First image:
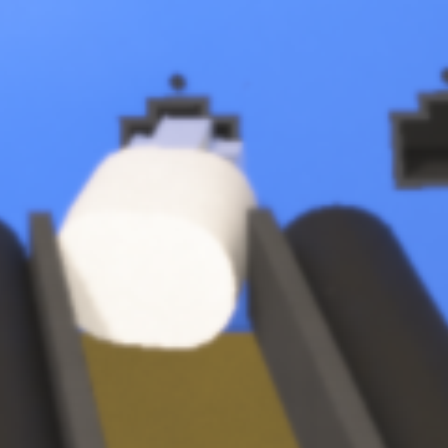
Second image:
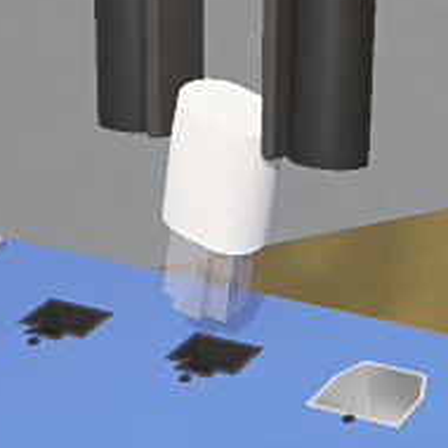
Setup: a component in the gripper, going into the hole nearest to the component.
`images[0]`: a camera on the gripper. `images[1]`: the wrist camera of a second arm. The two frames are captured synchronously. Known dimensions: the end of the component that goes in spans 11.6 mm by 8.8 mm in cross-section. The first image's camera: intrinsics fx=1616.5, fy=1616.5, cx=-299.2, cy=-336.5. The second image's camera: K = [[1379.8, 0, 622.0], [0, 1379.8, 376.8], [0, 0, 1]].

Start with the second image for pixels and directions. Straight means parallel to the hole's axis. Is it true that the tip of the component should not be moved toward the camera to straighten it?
No

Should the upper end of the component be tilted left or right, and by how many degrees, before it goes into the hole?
Left, 14.1 degrees

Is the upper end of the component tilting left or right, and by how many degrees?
Right, 14.1 degrees

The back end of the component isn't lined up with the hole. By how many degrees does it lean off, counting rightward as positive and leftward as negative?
+14.1°

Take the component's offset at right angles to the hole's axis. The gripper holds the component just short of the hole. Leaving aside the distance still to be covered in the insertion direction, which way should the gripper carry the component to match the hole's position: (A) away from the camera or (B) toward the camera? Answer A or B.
A

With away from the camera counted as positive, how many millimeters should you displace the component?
1.8 mm

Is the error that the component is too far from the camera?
No
